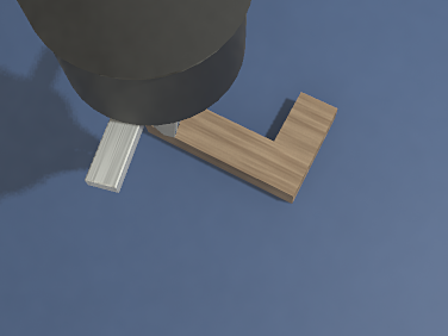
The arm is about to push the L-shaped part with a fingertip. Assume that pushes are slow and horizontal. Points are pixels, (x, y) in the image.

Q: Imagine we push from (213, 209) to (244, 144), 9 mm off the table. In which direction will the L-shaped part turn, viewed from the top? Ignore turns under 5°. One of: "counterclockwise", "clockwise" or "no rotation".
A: no rotation

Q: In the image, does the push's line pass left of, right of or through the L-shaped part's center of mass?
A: Through it

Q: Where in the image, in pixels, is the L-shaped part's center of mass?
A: (248, 140)

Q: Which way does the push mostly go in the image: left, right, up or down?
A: up
